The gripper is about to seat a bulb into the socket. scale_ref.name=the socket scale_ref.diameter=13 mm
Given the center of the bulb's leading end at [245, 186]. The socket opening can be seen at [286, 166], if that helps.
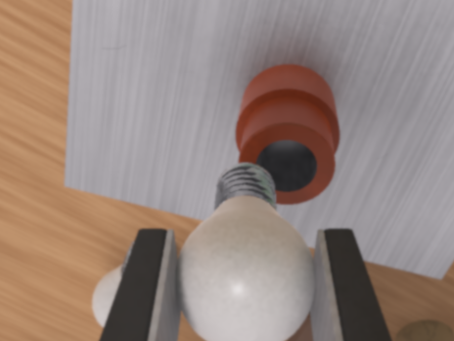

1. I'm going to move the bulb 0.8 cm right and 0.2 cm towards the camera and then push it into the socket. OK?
Not yet. Tilt the bulb's back end 5° left, pivoting on its leading end. Then make that move, and slide it straight in.
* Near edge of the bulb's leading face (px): [247, 161]
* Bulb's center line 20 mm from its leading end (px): [245, 253]
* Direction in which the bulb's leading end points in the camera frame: [0.00, -0.50, 0.87]
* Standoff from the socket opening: 0.6 cm
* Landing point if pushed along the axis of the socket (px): [247, 170]
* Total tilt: 5°
